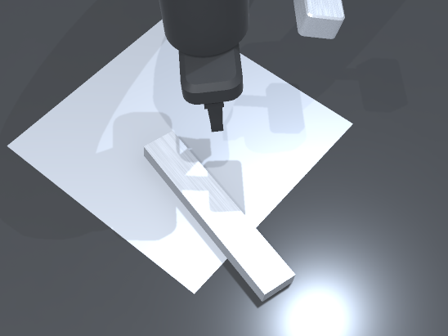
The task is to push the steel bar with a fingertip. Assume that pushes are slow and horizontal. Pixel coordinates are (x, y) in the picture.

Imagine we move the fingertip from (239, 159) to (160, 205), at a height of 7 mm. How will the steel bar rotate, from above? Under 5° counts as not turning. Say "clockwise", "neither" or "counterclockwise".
counterclockwise
